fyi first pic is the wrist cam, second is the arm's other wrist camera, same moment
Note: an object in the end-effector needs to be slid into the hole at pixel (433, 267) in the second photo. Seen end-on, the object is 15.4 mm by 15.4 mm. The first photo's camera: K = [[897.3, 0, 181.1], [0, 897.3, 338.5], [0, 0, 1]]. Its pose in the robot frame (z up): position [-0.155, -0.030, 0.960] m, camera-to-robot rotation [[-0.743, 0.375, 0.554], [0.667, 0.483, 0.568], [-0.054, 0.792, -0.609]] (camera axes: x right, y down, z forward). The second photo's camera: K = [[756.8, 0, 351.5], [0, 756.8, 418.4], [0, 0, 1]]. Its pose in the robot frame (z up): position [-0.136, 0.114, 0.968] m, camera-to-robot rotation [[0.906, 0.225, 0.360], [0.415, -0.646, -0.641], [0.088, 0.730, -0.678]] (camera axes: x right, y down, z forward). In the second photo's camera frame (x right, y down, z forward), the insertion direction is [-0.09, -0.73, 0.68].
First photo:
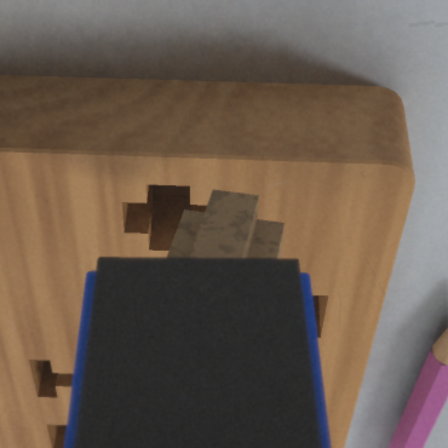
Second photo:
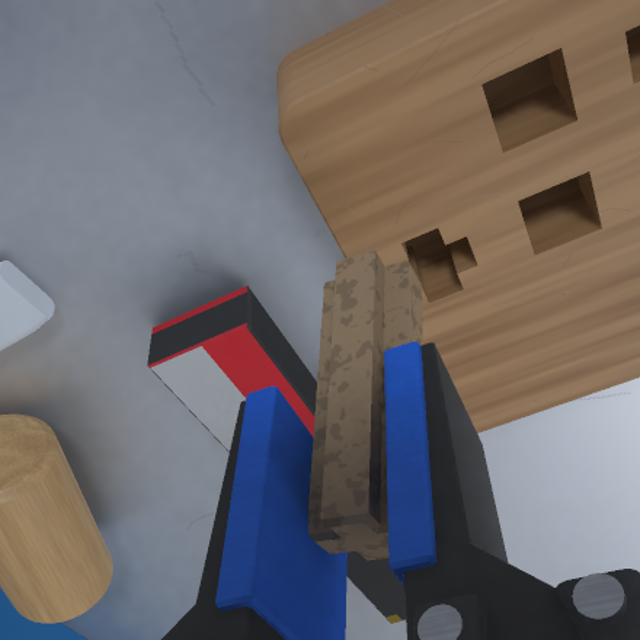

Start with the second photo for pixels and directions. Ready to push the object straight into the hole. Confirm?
No. Swing the object's tail end 10° right and 11° toward the camera, pivoting on its leading end. Shift the object 11 mm right and 9 mm away from the camera. Then slide it straight in.
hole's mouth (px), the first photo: [168, 219]
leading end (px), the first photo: [233, 232]
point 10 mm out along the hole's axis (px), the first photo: [164, 262]
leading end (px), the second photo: [373, 280]
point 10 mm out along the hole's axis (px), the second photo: [442, 299]
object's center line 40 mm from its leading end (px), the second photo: [367, 490]
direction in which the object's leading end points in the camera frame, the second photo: [0.04, -0.86, 0.51]
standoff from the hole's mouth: 12 mm
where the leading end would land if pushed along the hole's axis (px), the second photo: [366, 242]
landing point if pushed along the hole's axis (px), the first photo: [235, 181]

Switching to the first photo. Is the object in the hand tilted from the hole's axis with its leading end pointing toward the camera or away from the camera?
away

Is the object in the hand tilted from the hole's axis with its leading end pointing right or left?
right

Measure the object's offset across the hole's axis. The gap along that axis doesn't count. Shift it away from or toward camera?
Away
